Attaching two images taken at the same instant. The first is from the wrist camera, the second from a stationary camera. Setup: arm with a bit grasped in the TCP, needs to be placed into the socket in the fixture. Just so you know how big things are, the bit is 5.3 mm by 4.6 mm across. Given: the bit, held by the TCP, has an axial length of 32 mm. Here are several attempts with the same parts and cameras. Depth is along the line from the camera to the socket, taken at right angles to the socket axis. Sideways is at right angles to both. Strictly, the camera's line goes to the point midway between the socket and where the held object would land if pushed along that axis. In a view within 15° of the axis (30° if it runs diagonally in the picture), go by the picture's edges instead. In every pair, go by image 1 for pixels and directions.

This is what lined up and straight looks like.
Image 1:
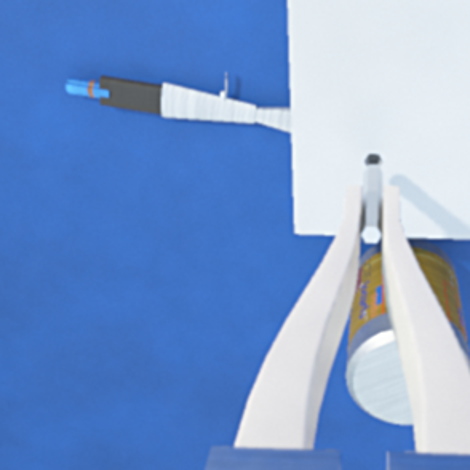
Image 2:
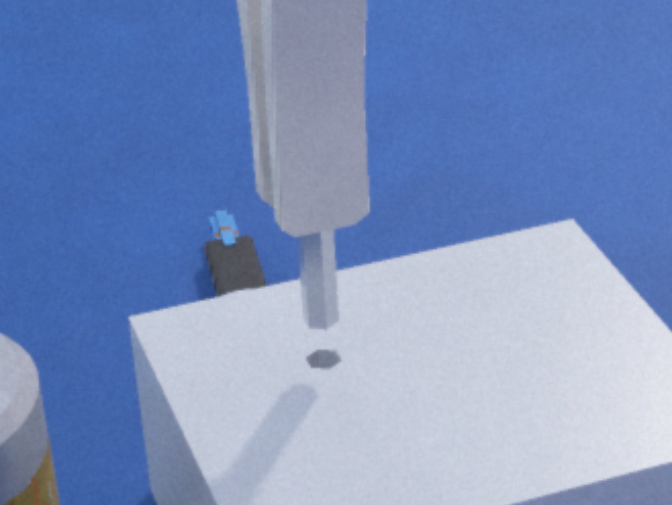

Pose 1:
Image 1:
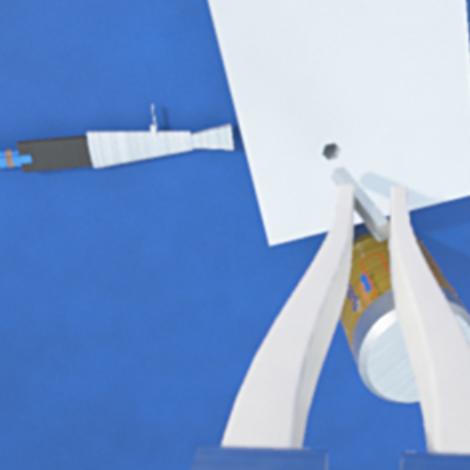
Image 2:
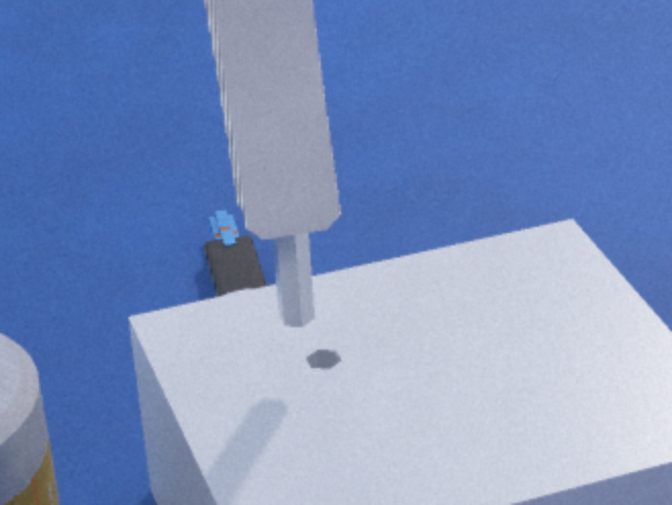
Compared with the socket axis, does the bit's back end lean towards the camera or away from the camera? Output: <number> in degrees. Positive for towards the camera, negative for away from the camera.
-4
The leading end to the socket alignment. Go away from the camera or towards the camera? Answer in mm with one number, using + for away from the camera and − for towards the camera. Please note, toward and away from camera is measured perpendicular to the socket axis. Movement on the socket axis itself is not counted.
-3
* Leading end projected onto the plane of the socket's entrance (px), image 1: [333, 163]
